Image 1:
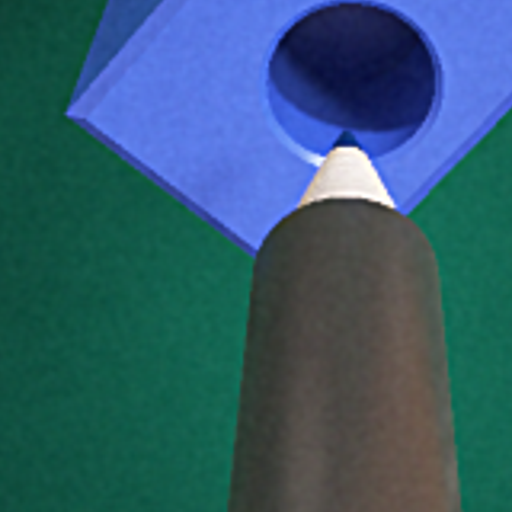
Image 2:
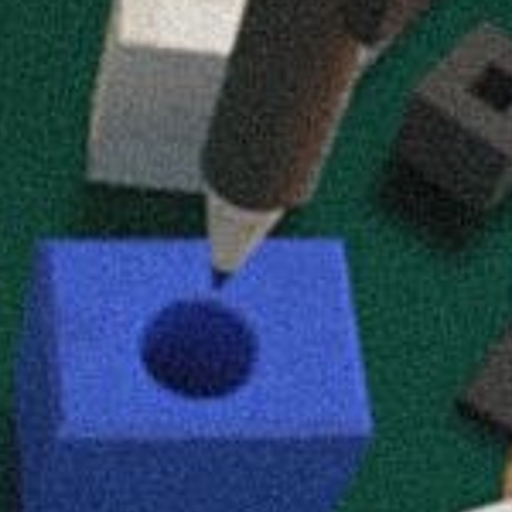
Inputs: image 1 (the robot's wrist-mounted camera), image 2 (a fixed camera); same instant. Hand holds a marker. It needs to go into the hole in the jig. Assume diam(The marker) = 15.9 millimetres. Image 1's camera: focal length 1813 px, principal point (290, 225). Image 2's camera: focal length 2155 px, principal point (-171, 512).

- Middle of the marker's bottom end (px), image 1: (346, 138)
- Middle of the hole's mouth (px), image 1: (350, 86)
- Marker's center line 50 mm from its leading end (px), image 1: (344, 395)
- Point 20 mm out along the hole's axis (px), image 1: (350, 160)
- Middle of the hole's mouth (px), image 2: (196, 346)
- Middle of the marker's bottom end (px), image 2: (216, 286)
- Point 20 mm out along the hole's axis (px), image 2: (219, 278)
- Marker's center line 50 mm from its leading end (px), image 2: (284, 81)
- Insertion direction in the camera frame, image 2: [-0.02, 0.45, 0.89]
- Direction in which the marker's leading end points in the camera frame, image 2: [-0.02, 0.45, 0.89]
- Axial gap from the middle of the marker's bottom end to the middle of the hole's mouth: 16.3 mm
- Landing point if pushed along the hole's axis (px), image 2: (198, 341)
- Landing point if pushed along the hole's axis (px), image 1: (346, 79)
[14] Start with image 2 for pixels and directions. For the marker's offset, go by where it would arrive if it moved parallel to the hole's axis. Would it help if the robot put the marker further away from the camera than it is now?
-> No
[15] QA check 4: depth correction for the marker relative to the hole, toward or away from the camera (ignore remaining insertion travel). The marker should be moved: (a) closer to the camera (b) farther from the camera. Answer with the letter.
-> a
